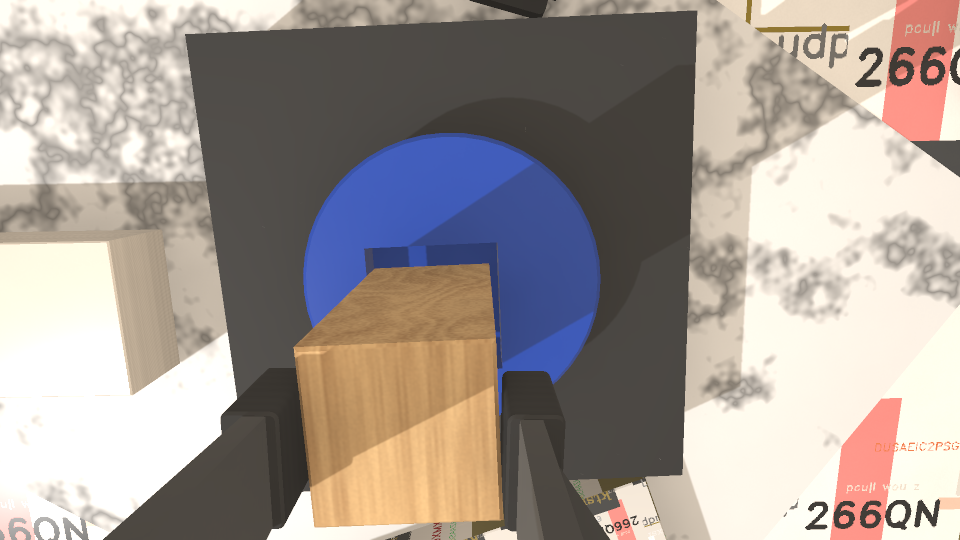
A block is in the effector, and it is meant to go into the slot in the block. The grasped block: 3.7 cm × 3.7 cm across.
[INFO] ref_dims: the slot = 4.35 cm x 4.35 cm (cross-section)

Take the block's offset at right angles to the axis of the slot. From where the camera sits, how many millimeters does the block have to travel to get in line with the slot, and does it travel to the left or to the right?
1 mm, to the left
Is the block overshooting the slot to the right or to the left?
right
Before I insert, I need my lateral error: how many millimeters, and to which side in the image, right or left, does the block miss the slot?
1 mm, right
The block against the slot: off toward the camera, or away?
away
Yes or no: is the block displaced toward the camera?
No
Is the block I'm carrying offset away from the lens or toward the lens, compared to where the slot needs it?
It's offset away from the lens.
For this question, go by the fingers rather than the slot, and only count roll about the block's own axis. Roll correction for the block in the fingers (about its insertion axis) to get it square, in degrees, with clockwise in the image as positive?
3°
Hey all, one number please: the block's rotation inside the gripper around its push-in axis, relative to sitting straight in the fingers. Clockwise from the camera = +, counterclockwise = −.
-3°
